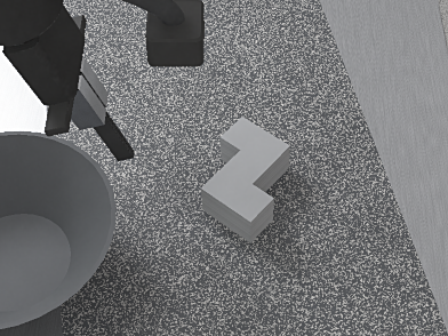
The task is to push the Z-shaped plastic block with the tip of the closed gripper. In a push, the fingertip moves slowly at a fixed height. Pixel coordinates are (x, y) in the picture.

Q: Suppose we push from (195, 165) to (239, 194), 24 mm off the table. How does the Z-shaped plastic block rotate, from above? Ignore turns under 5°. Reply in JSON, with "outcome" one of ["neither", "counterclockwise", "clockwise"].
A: {"outcome": "counterclockwise"}
